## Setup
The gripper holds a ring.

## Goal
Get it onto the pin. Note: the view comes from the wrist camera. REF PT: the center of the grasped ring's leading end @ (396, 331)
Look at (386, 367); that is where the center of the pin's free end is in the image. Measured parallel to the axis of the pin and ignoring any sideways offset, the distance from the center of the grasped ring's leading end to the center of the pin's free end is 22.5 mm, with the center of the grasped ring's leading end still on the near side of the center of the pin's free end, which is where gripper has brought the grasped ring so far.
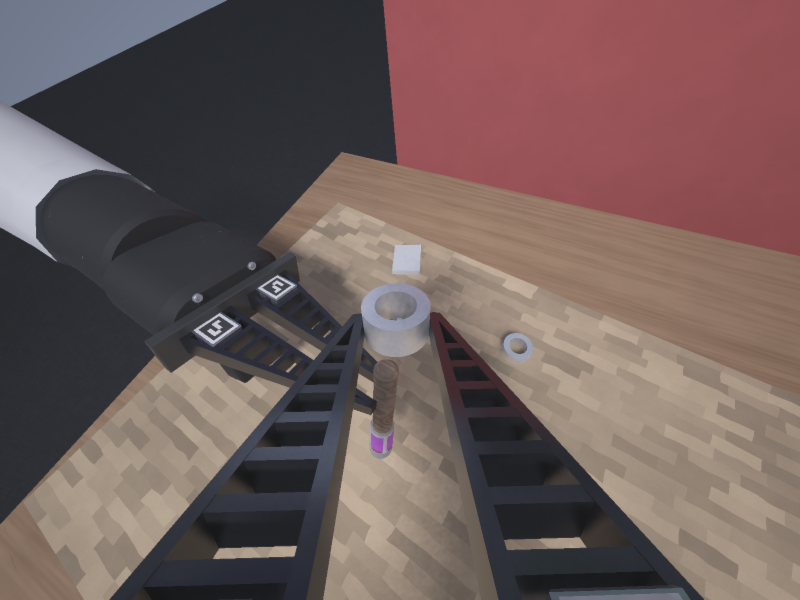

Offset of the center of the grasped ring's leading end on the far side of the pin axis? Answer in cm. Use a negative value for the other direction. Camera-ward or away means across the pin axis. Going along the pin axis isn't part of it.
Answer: 0.10
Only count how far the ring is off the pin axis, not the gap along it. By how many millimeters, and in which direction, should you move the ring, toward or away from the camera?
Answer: 1.0 mm toward the camera
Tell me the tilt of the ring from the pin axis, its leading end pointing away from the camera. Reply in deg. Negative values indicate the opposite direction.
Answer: -2
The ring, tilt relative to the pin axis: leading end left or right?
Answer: right
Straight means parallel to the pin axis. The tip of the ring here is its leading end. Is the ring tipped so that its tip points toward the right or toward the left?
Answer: Its tip points toward the right.
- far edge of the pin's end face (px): (387, 360)
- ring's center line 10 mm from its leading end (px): (396, 313)
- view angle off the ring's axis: 42°
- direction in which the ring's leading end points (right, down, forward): [0.02, 0.75, 0.67]
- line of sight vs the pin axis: 34°
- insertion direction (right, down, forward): [-0.07, 0.72, 0.69]
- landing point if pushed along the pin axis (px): (393, 365)
